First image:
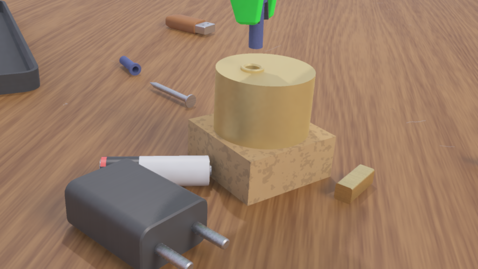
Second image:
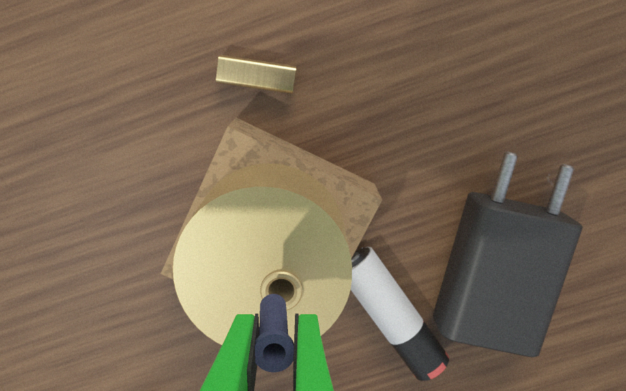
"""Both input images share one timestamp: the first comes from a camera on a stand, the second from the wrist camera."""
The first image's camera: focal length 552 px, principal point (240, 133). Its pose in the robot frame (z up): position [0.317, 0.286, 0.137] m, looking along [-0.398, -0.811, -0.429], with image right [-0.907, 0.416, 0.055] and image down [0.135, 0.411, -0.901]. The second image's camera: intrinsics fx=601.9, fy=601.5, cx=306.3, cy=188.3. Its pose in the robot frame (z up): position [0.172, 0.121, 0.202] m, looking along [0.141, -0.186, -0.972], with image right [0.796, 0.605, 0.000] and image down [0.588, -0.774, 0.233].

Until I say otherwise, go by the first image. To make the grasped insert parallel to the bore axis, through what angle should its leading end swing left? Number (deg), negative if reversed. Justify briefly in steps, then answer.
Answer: Leading end at (255, 46)
10 mm back along its center line: (256, 25)
If it were straight, that would be at (257, 25)
The difference has a component of 0.8 px left
At about 2.2 px/mm, that's 0.8 / 2.2 = 0.4 mm
Its tail end leans asin(0.4 / 10) = 2° that way, so its leading end points right
Answer: +2

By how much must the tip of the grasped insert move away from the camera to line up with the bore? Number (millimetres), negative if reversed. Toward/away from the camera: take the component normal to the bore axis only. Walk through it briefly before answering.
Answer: The first image: leading end at (255, 46), bore at (252, 66)
The second image: leading end at (273, 306), bore at (281, 292)
Let g be the gap along the axis, d the offset away from the first image's camera, and s the offset to the right in the first image
s ≈ 0.8 mm
In the first image it looks 9.1 mm out along the axis: 0.95 g + 0.32 d = 9.1
In the second image it looks -1.7 mm across the axis (right is positive): -0.85 d - 0.53 s = -1.7
Solving: g = 9.1 mm, d = 1.5 mm
Answer: -1.5

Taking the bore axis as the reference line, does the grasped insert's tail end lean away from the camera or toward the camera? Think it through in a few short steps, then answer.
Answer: If it were straight, the grasped insert would be seen about 74° from end-on
It's seen about 70° from end-on
Its tail end leans 74 - 70 = 4° toward the camera, so its leading end points away from the camera
Answer: toward

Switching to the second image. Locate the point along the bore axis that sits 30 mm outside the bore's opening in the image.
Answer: (275, 348)

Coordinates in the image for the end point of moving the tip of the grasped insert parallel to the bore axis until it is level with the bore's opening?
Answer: (274, 291)

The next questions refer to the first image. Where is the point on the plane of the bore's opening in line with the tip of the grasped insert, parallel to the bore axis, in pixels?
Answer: (254, 65)
